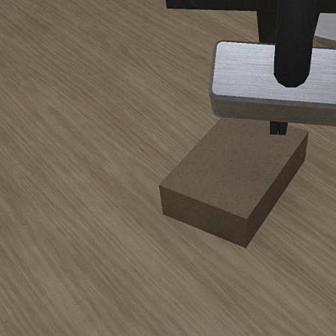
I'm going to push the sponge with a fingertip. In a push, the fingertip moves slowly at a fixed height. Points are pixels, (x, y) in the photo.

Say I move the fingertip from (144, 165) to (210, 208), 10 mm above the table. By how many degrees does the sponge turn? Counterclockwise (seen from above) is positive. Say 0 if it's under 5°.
32

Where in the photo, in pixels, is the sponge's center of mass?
(237, 171)

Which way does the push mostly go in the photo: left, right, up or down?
right
